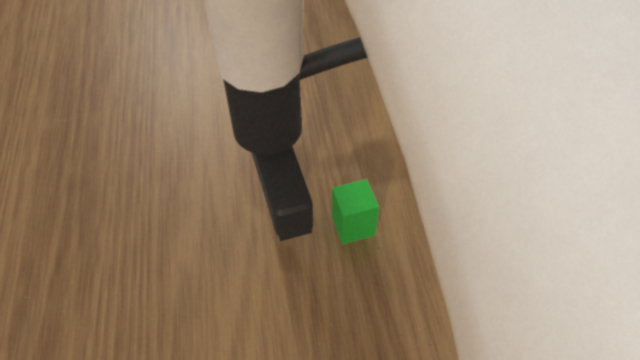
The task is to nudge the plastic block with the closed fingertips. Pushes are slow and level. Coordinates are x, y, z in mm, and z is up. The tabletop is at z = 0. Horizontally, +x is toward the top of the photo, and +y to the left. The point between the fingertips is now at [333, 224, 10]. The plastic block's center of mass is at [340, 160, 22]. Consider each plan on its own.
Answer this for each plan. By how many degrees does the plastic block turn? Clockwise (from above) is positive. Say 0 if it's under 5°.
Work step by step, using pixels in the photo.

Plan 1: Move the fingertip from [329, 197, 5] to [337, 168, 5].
Center of mass: [354, 212]
Path: [310, 234] to [343, 225]
The line of the push goes through the center of mass.
That leaves almost no lever to turn it.
Answer: 0

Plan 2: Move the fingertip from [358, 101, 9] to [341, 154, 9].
Center of mass: [354, 212]
Path: [419, 203] to [359, 219]
The line of the push goes through the center of mass.
That leaves almost no lever to turn it.
Answer: 0

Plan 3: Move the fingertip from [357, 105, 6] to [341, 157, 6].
Center of mass: [354, 212]
Path: [414, 205] to [357, 221]
The line of the push goes through the center of mass.
That leaves almost no lever to turn it.
Answer: 0
